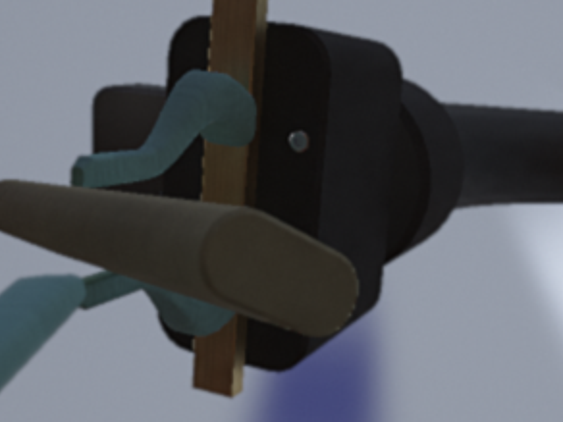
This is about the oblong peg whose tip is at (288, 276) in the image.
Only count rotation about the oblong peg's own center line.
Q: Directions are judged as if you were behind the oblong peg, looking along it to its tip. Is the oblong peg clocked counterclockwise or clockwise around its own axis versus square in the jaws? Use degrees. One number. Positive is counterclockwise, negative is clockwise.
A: 28

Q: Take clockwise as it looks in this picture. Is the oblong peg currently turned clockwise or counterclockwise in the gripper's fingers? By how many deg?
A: clockwise, 28°

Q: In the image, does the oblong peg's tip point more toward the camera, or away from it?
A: toward
